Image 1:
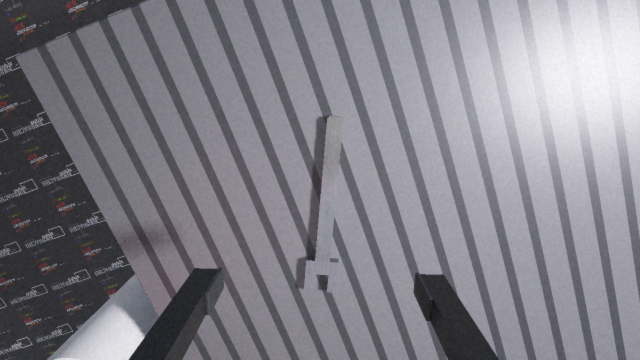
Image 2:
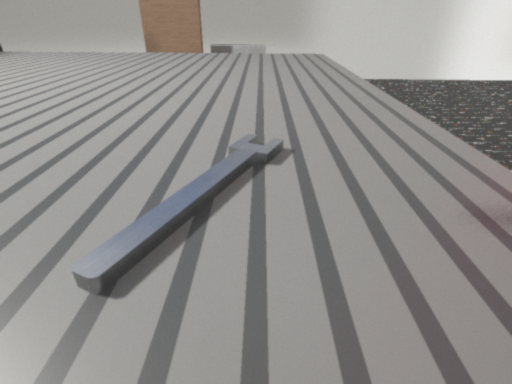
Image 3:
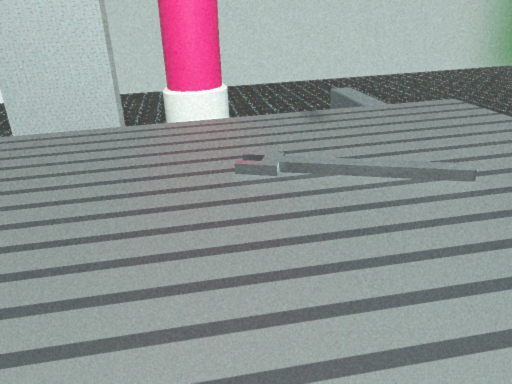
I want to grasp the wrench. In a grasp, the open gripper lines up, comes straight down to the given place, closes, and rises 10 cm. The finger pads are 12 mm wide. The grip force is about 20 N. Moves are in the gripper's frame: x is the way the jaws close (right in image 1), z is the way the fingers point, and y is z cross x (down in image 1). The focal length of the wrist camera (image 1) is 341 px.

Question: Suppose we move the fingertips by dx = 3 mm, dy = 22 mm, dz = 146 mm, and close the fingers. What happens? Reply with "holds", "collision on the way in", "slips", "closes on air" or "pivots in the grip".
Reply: closes on air

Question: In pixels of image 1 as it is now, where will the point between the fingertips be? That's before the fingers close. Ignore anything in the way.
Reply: (323, 217)
